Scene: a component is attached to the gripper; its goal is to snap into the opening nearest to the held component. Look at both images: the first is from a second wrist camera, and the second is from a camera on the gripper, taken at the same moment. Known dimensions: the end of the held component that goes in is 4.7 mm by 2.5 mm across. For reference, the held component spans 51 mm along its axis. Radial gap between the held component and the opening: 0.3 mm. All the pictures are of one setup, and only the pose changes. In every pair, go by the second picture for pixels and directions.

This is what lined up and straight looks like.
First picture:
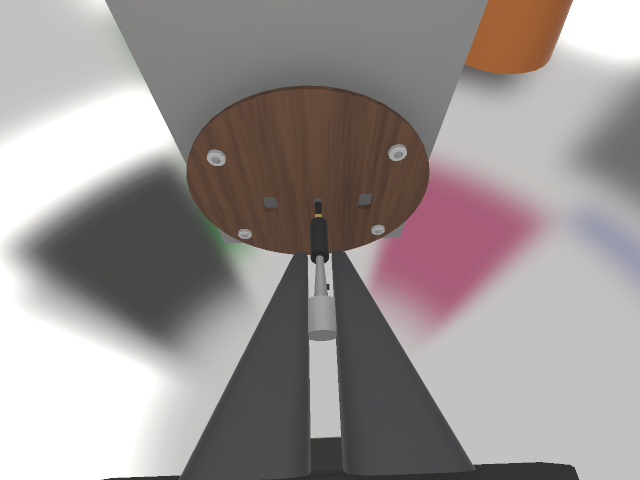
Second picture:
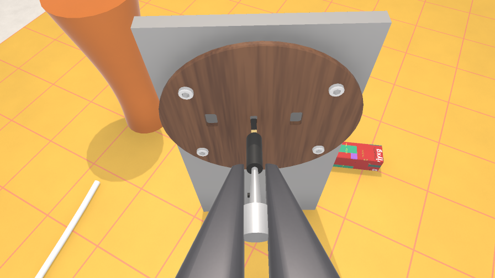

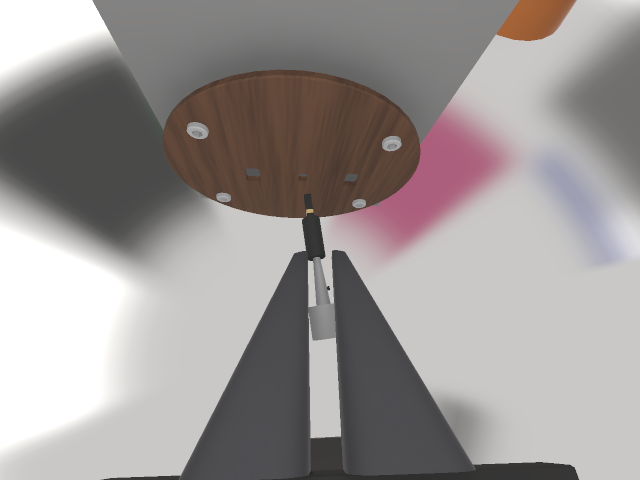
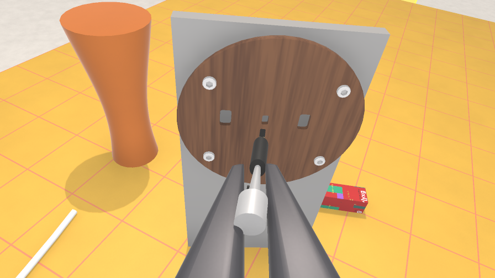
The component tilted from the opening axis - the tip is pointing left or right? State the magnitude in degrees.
Right, 8°
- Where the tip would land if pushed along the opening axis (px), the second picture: x=261, y=121
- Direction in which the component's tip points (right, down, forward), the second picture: [0.11, -0.61, 0.78]
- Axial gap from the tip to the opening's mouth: 8 mm

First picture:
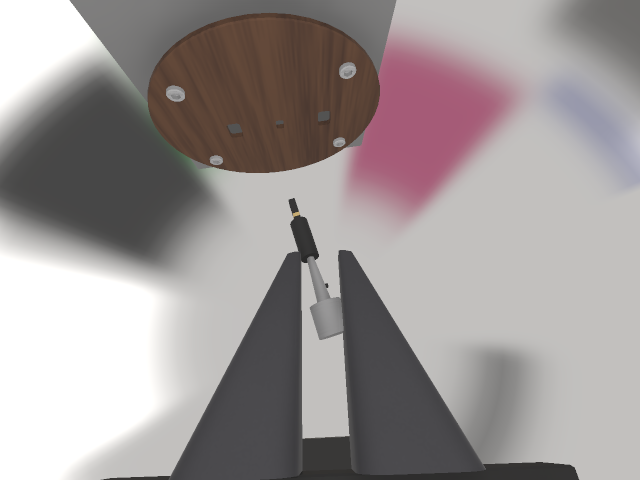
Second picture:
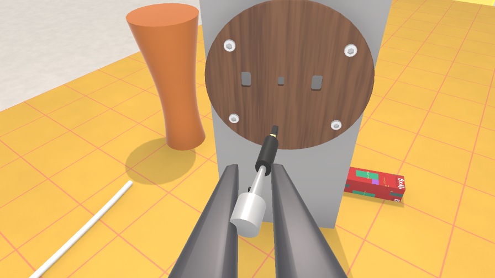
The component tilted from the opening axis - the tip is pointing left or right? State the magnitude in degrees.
Right, 8°
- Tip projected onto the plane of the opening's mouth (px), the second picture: x=280, y=88
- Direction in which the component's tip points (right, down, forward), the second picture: [0.27, -0.69, 0.68]
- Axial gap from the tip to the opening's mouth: 36 mm

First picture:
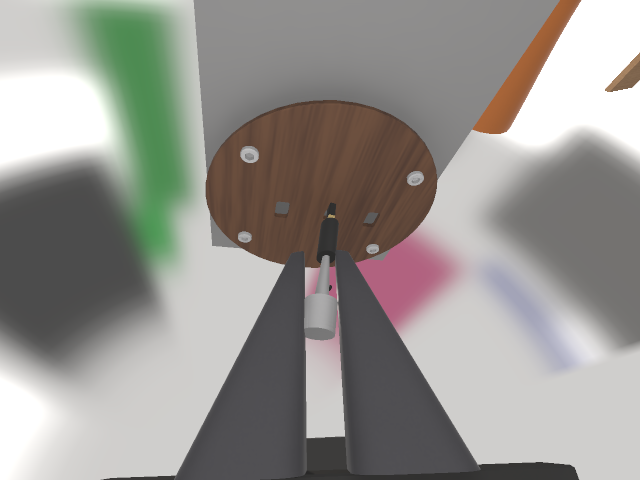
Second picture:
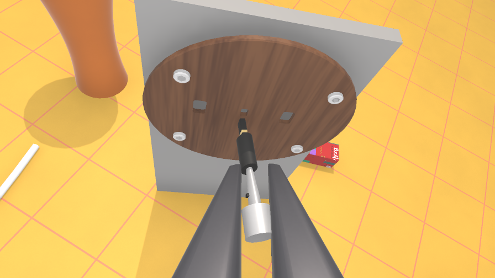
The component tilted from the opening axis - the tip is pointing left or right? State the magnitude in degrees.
Left, 9°
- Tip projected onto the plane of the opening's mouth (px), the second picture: x=241, y=120
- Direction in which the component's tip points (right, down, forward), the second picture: [-0.15, -0.84, 0.52]
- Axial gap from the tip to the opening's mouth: 1 mm

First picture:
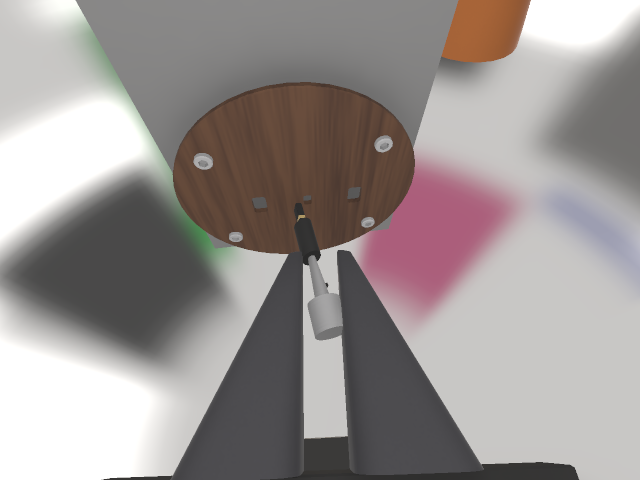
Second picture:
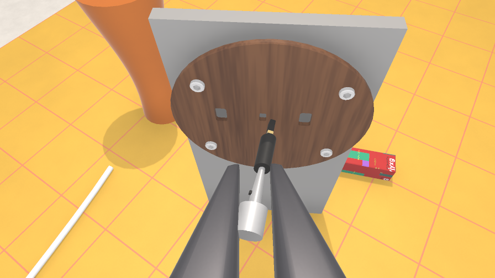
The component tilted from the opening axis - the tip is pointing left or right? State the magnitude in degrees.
Right, 7°
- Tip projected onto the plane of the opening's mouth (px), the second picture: x=272, y=117
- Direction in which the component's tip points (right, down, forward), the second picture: [0.20, -0.82, 0.54]
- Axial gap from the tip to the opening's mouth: 3 mm

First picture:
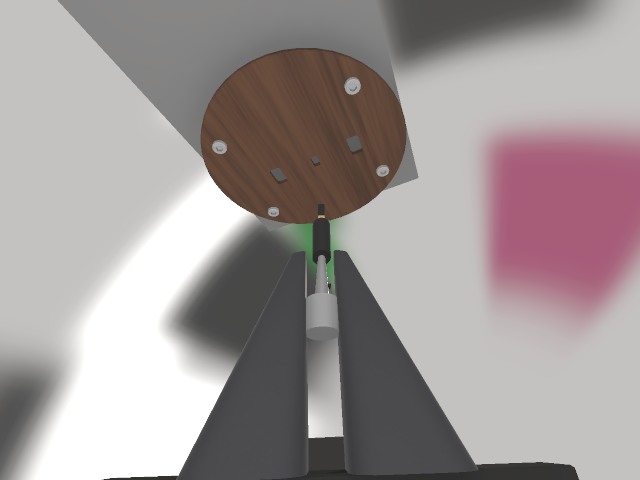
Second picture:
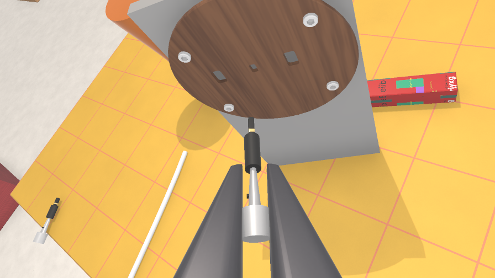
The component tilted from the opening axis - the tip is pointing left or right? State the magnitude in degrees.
Left, 5°
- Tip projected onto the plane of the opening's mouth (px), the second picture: x=253, y=68
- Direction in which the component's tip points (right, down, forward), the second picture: [-0.04, -0.87, 0.50]
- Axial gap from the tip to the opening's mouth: 29 mm
